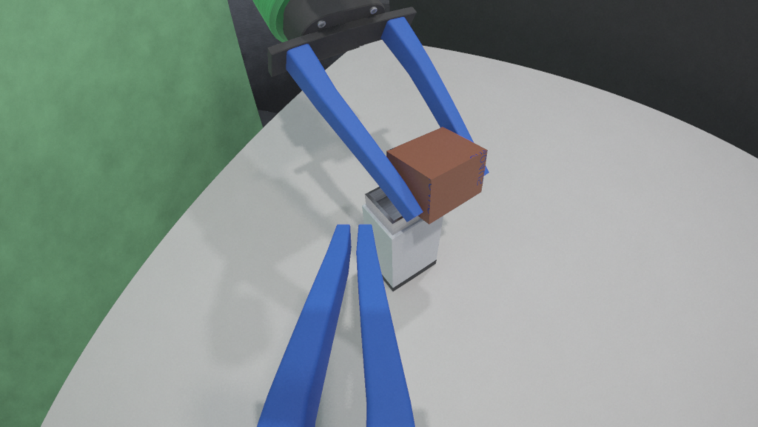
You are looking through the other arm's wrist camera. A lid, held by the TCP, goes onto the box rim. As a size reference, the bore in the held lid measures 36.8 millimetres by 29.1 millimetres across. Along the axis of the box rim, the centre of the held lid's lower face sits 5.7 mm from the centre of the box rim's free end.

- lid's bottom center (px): [435, 193]
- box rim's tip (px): [403, 194]
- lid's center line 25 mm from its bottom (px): [437, 154]
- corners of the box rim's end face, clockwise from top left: [364, 194], [412, 168], [442, 195], [392, 224]
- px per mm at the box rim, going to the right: 1.8
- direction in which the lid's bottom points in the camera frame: [0.05, 0.75, 0.66]
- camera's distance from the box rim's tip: 20.0 cm
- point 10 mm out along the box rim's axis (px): [403, 182]
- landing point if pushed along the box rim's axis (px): [434, 200]
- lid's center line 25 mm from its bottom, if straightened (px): [439, 159]
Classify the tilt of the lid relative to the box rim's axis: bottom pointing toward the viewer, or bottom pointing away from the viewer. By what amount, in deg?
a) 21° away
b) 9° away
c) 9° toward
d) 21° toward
c
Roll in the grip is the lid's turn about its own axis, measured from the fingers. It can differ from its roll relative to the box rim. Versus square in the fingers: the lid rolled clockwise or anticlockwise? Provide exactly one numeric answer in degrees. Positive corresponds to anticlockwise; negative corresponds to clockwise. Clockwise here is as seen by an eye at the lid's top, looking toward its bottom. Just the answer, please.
+3
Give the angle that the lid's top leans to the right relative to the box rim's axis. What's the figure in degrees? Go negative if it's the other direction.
-2
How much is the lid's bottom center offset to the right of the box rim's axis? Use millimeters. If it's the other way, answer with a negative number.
+17.9
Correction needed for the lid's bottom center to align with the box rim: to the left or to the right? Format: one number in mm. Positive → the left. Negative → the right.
+17.9
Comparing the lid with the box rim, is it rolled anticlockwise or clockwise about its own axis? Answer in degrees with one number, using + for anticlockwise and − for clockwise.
+3
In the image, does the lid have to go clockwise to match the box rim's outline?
Yes.
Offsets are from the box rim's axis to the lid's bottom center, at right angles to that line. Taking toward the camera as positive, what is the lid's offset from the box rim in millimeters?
2.6 mm
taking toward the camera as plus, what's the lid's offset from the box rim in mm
+2.6 mm
